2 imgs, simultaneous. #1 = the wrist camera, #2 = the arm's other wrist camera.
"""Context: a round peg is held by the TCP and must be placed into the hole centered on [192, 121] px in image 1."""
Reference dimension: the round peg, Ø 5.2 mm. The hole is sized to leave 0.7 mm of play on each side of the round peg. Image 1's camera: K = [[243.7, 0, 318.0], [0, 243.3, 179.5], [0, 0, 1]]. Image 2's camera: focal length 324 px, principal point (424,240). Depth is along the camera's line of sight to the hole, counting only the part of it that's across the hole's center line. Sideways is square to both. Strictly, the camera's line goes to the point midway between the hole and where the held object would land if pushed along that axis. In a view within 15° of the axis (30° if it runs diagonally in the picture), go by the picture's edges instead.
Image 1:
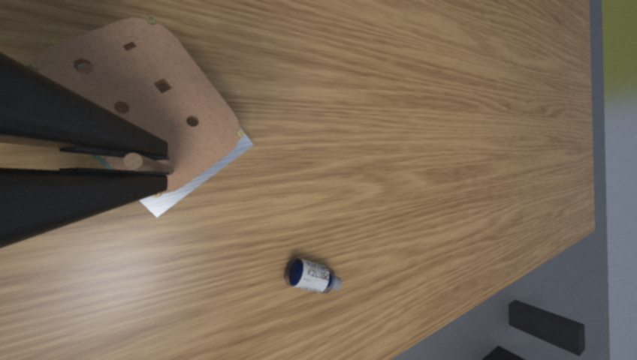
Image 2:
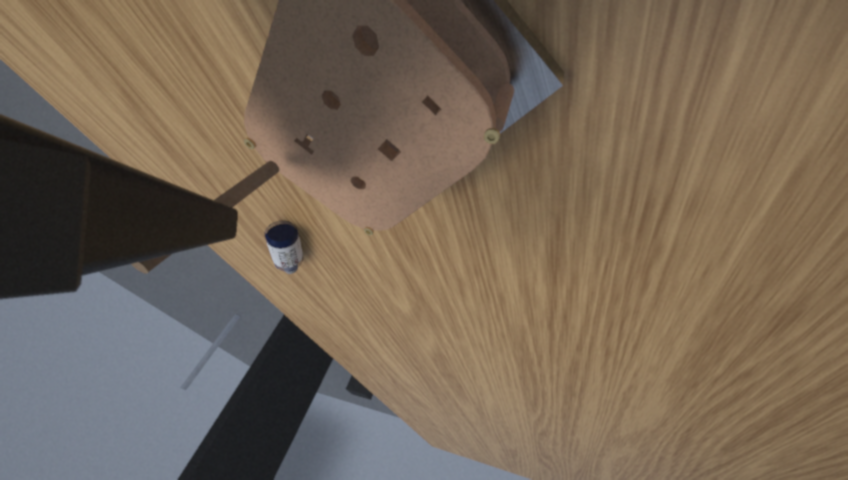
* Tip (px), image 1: (168,170)
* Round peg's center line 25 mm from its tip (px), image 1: (156,167)
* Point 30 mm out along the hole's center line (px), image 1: (195,108)
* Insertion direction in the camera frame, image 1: [-0.50, 0.00, 0.87]
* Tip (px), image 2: (273,166)
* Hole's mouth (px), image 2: (358,183)
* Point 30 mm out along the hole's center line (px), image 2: (319,240)
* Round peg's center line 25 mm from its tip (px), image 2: (223,203)
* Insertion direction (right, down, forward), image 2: [0.31, -0.74, 0.60]
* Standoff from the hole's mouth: 6.8 mm
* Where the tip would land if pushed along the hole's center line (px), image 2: (283,156)
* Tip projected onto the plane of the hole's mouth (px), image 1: (169,171)
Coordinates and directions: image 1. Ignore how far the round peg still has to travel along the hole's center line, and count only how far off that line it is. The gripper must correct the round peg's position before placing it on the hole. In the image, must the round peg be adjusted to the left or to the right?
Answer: To the right
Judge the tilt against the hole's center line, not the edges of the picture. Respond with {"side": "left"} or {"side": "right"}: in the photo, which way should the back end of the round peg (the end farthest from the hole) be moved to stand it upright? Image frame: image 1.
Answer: {"side": "right"}
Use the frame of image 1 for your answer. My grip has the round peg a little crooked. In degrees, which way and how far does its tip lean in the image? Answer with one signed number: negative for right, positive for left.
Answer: -9°
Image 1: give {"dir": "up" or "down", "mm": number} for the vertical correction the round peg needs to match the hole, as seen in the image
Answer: {"dir": "up", "mm": 29.2}
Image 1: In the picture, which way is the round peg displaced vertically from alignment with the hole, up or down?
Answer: Down
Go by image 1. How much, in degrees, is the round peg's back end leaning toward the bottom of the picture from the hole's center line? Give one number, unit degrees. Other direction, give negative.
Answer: -1
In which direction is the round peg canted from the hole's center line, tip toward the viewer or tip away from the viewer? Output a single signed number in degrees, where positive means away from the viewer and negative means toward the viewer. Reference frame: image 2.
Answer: 6
